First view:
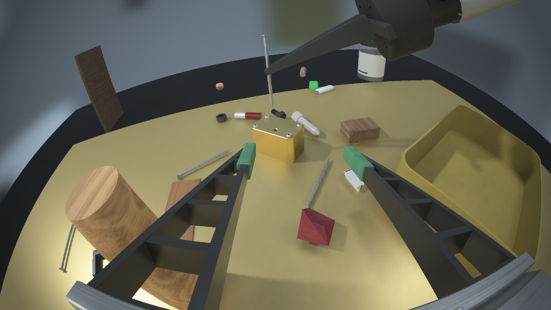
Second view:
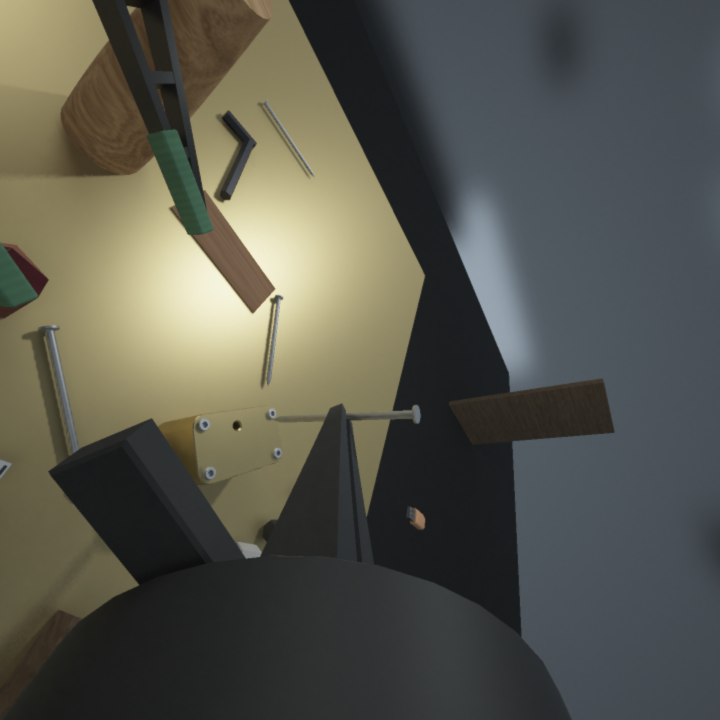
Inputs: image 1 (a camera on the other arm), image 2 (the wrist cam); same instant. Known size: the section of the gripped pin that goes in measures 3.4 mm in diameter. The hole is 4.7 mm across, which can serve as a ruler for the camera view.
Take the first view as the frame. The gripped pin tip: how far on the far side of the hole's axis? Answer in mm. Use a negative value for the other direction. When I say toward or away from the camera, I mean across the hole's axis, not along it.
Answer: +0.4
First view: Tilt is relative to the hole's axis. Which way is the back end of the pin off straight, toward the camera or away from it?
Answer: Away from the camera, by 8°.
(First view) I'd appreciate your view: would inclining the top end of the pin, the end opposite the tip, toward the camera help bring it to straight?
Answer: Yes
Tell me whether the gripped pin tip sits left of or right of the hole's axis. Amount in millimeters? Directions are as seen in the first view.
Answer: 0.6 mm left
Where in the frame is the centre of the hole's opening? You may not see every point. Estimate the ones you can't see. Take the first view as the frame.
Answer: (275, 129)
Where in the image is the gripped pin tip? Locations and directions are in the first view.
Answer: (272, 108)
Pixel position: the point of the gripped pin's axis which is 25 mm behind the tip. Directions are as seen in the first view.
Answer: (269, 85)
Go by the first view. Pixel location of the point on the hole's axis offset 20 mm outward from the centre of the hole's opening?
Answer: (273, 113)
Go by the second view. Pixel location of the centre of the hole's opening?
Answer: (237, 425)
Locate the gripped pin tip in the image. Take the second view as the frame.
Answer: (272, 419)
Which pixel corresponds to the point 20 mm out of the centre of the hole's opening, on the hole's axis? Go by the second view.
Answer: (262, 421)
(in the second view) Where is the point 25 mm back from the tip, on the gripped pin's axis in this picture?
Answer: (313, 418)
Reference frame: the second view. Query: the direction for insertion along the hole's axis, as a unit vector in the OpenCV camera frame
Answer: [-0.83, 0.21, 0.52]
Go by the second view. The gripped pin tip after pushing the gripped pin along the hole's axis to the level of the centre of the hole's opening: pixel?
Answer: (238, 425)
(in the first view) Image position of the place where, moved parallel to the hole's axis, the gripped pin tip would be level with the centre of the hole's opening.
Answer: (274, 129)
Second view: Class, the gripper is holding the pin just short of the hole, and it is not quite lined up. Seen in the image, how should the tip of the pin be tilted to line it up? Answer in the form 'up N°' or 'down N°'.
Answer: down 6°
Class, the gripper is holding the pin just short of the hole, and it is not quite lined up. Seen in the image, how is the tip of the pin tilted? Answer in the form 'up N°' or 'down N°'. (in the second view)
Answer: up 6°
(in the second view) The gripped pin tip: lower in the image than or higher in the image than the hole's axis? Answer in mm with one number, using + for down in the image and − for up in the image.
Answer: -0.1
